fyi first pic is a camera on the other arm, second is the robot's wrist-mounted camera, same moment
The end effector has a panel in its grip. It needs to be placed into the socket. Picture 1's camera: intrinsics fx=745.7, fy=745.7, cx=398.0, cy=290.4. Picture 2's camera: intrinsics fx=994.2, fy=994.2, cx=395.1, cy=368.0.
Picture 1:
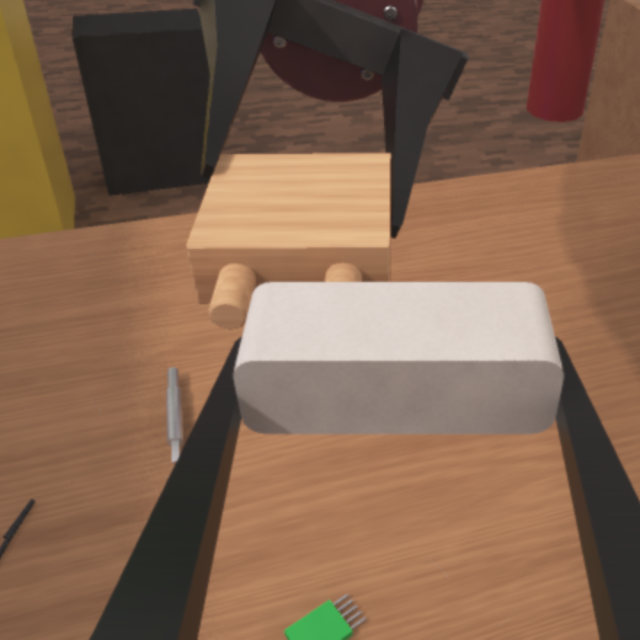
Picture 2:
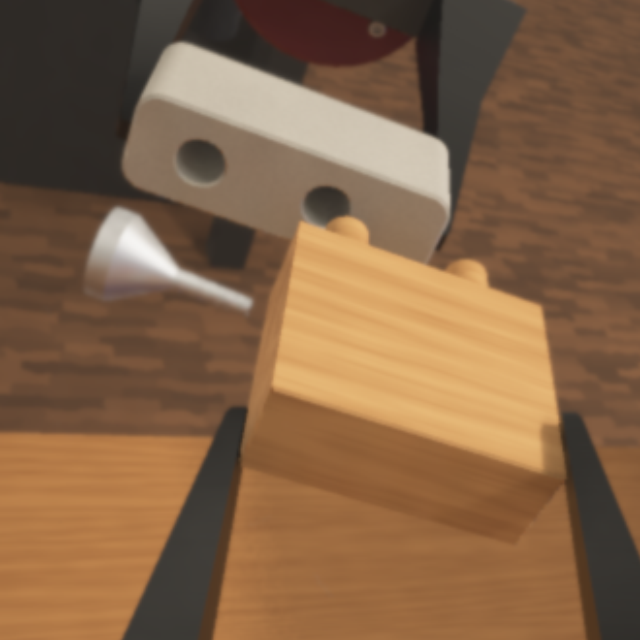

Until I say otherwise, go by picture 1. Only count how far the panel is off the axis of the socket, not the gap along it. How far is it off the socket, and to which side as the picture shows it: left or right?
26.2 mm to the left
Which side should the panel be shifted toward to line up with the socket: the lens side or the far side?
the lens side
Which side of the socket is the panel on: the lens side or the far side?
the far side
